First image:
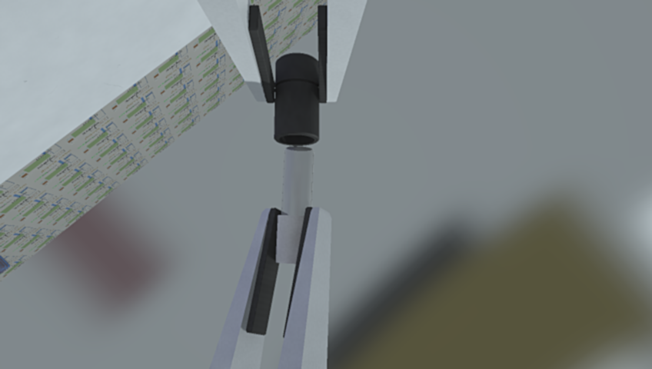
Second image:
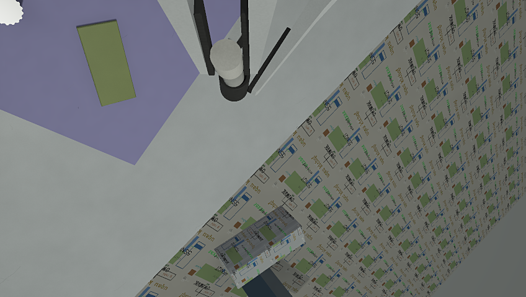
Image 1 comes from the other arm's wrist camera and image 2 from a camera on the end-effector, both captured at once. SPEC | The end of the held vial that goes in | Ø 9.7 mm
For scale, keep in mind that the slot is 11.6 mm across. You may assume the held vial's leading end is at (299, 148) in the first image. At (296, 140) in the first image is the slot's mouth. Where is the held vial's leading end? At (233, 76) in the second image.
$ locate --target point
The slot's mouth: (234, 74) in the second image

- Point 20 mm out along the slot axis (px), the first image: (295, 200)
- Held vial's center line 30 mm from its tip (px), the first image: (295, 240)
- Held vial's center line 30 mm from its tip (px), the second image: (227, 59)
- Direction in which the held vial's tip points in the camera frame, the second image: [0.00, 0.02, 1.00]
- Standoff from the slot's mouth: 2.4 mm
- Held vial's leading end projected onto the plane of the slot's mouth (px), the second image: (233, 78)
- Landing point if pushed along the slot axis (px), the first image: (299, 141)

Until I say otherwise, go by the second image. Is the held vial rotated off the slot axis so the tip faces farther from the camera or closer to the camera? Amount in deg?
Farther, 3 deg

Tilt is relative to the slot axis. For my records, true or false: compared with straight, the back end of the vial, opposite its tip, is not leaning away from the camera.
True

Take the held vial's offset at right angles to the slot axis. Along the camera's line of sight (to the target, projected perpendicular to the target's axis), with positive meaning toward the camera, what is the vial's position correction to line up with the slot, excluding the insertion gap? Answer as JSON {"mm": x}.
{"mm": -2.0}

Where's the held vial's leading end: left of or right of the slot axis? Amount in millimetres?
Left, 0.3 mm

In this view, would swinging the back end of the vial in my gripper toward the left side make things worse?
Yes
